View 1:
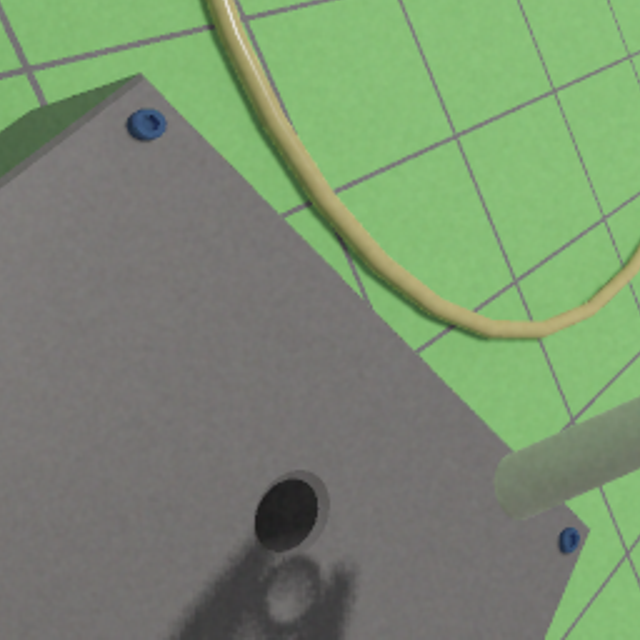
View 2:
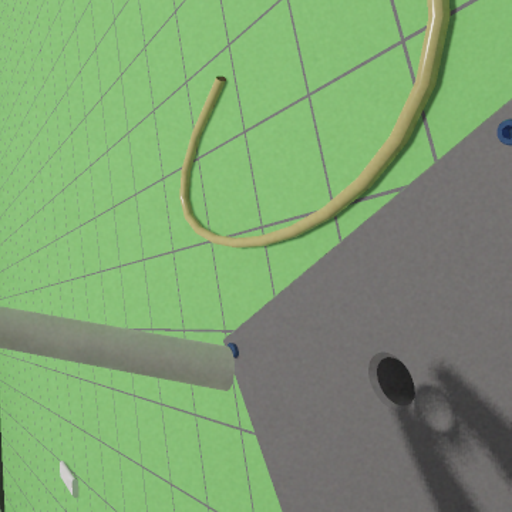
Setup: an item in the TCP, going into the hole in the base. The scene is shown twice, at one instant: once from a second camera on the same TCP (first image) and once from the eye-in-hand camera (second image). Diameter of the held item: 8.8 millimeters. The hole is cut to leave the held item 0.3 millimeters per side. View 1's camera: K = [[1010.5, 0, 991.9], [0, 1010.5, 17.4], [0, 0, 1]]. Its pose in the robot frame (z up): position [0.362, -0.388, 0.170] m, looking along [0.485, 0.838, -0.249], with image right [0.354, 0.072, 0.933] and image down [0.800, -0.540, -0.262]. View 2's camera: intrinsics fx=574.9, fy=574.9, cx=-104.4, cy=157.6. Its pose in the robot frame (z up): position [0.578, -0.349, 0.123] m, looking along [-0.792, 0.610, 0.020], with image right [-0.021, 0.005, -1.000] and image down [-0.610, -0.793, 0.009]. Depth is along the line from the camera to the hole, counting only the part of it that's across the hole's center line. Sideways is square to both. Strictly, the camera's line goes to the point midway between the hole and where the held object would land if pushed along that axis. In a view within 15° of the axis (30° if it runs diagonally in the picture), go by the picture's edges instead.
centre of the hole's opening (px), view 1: x=292, y=513
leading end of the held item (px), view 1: x=517, y=486
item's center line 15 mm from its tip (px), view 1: x=612, y=444
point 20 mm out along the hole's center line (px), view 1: x=403, y=493
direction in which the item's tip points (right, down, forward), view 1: [-0.90, 0.42, 0.09]
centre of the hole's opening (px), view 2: x=390, y=381
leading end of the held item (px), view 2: x=226, y=368
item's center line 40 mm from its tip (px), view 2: x=26, y=331
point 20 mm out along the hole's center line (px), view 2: x=293, y=381
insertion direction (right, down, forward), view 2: [1.00, -0.01, -0.02]
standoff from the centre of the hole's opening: 35.2 mm
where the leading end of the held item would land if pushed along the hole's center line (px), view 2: x=401, y=367
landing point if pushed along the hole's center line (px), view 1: x=319, y=522

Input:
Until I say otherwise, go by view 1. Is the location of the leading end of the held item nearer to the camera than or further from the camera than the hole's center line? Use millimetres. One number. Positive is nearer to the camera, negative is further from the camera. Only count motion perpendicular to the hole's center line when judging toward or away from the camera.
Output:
-4.2

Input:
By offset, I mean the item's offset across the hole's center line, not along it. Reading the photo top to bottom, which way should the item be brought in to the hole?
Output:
Toward the top

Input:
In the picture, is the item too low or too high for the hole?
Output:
It's too low in the picture.

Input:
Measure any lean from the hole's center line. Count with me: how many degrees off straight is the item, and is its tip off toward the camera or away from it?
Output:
5 degrees, toward the camera.

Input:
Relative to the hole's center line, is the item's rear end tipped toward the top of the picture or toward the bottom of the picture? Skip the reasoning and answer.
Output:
up
